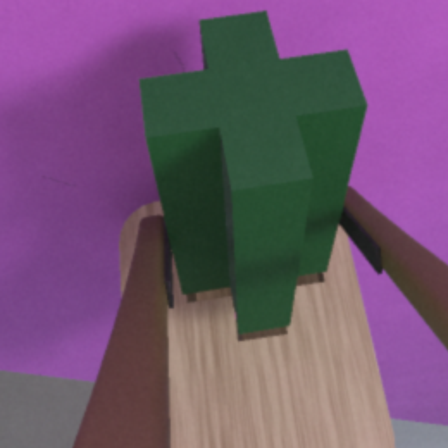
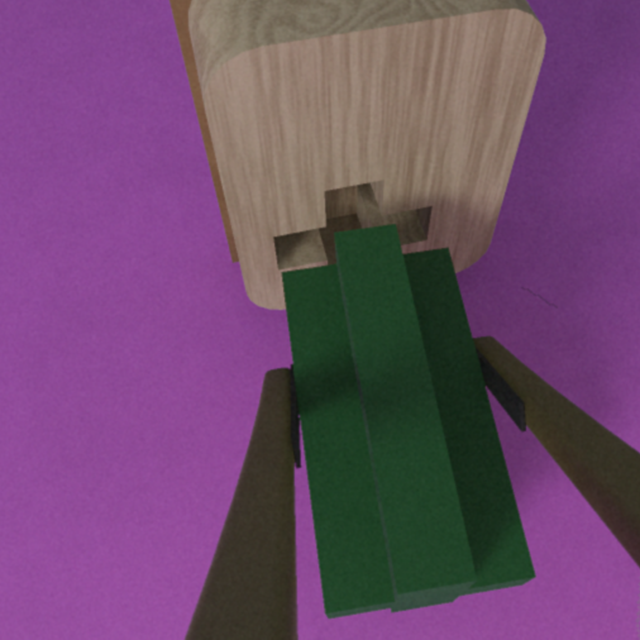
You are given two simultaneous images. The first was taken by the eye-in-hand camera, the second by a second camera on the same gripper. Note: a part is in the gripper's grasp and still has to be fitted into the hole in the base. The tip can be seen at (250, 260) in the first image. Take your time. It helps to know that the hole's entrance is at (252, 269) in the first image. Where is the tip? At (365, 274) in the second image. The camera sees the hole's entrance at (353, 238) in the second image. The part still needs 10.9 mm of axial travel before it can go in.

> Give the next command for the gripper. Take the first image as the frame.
Tilt the part's rear end 5° to the left and 3° nearer to the camera, pivoting on its tip. Twist it 2° clockwise, as seen from its rear end. Shift the part 2 mm further from the camera. Then guide it straight in.
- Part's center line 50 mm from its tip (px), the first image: (250, 143)
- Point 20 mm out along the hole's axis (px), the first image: (245, 240)
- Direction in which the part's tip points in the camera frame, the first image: [0.04, 0.56, 0.83]
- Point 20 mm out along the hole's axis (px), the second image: (377, 313)
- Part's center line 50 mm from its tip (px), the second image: (411, 512)
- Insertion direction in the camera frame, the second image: [-0.24, -0.82, 0.52]
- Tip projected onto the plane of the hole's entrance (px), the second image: (353, 234)
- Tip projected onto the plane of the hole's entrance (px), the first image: (253, 274)

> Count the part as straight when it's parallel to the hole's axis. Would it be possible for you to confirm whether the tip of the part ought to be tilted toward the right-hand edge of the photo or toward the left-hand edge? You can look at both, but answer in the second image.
It ought to be tilted toward the left-hand edge.
